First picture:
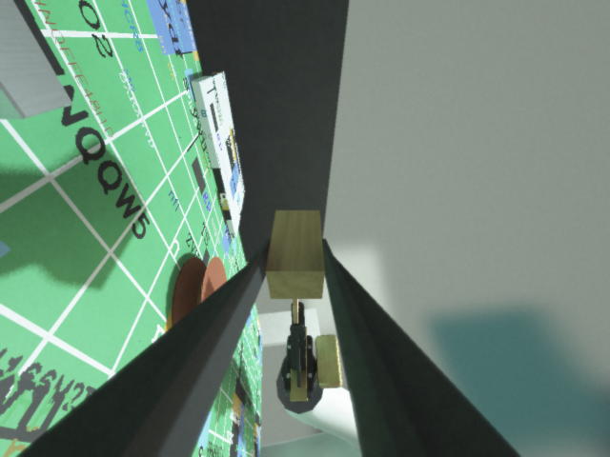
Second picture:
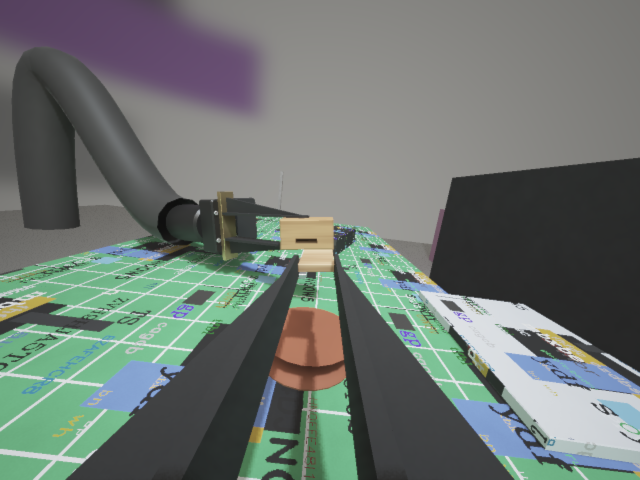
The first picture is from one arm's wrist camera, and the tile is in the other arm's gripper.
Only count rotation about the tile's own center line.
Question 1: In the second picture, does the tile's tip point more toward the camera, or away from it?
away
